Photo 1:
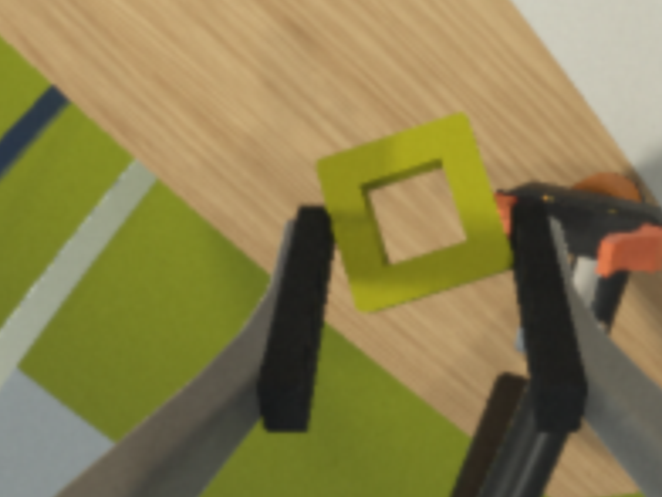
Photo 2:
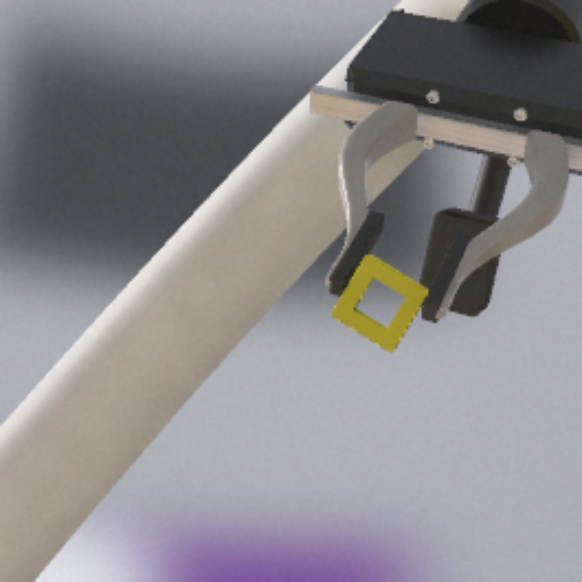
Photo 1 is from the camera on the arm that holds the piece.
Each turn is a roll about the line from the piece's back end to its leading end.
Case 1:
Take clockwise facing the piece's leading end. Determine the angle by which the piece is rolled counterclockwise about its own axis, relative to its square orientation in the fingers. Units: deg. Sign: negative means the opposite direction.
-17.0
